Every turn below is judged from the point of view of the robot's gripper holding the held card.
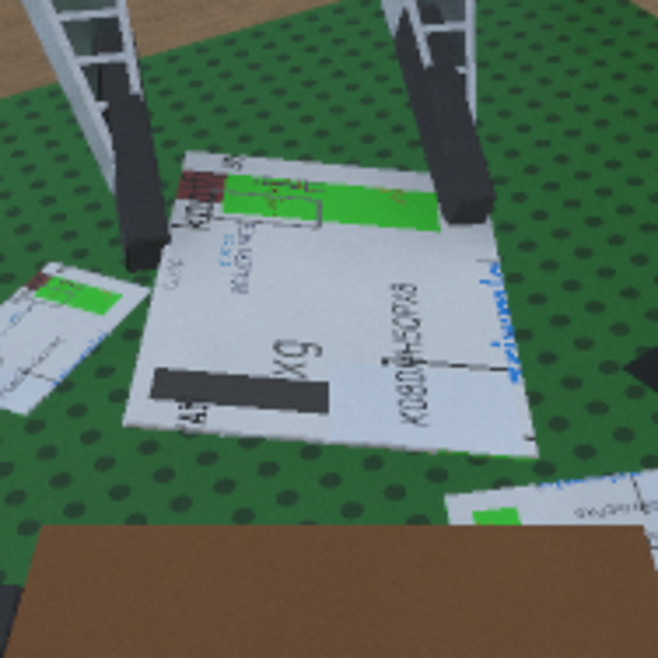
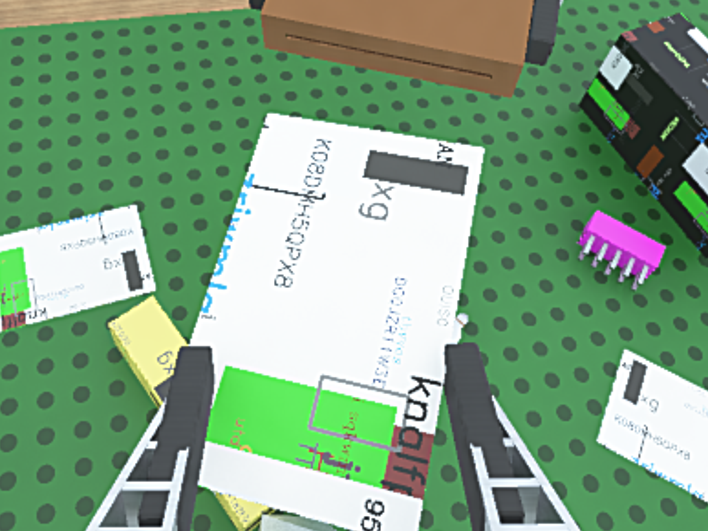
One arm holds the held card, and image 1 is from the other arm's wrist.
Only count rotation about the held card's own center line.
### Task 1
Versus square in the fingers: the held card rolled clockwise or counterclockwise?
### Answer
counterclockwise
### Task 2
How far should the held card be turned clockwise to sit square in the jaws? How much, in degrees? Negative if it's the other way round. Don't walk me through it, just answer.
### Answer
6
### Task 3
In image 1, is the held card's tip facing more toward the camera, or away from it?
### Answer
toward
